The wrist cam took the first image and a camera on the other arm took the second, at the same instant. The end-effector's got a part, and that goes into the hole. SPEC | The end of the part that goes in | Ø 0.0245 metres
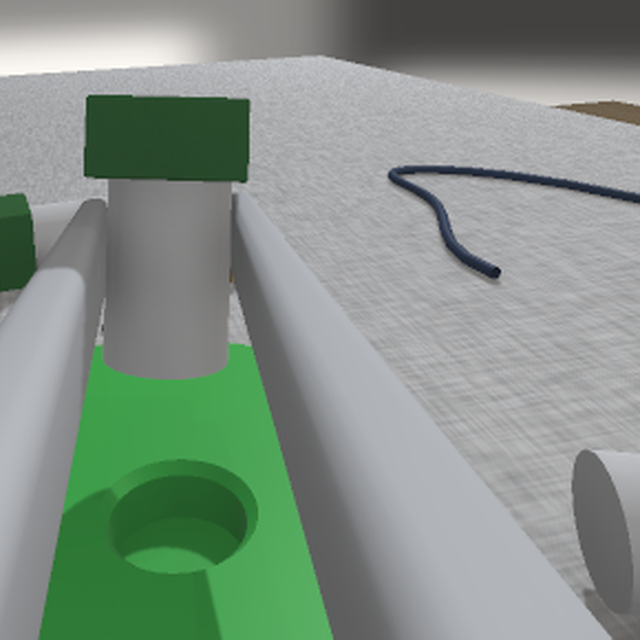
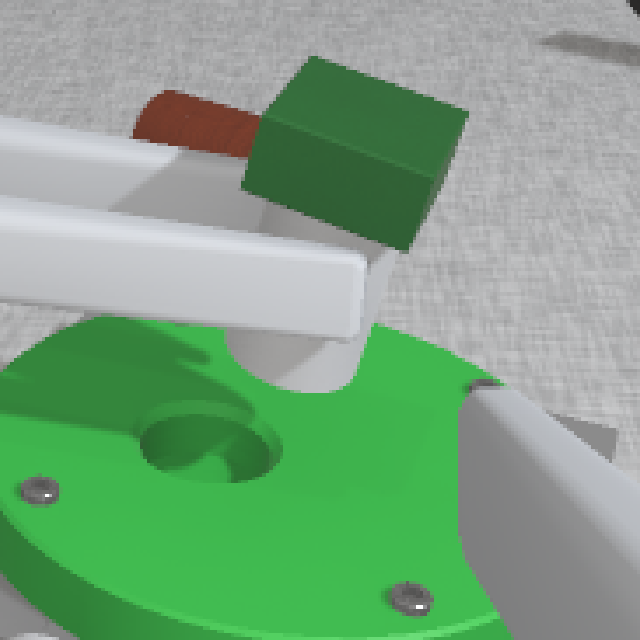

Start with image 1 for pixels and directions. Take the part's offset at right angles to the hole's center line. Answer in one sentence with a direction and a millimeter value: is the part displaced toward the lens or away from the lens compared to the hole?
It is displaced 13.2 mm away from the lens.
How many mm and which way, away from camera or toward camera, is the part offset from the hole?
13.2 mm away from the camera.
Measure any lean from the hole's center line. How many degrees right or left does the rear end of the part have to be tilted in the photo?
4° left.
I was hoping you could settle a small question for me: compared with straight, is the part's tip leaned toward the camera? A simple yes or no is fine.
Yes
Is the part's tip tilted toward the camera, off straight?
Yes.
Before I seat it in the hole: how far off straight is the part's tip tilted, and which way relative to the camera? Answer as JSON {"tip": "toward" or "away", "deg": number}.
{"tip": "toward", "deg": 9}
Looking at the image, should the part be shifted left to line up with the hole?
No
